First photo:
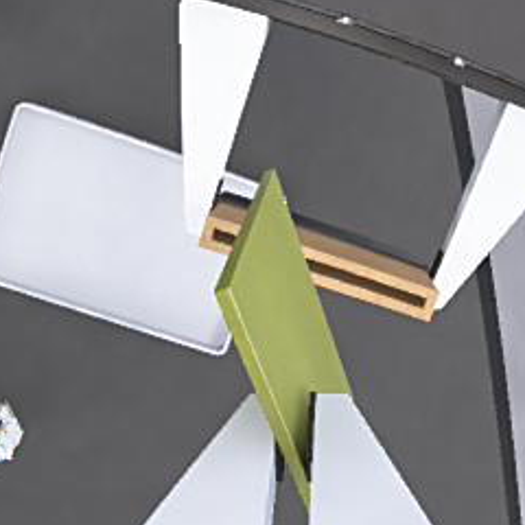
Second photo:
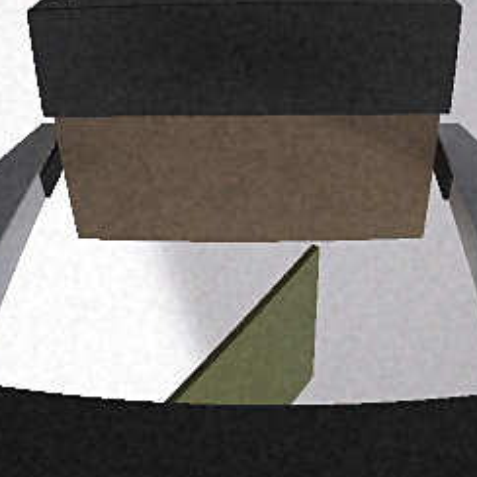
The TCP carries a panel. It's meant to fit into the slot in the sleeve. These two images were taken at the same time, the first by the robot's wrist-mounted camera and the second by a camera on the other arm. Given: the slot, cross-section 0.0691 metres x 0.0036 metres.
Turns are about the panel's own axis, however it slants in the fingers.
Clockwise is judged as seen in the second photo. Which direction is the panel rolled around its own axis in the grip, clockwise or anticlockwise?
Clockwise

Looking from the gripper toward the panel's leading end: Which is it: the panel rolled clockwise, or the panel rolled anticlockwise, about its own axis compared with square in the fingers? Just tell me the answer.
Anticlockwise

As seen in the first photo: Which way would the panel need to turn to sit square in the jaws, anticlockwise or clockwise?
Clockwise

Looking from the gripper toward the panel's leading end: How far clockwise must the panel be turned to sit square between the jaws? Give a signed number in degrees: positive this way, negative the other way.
17
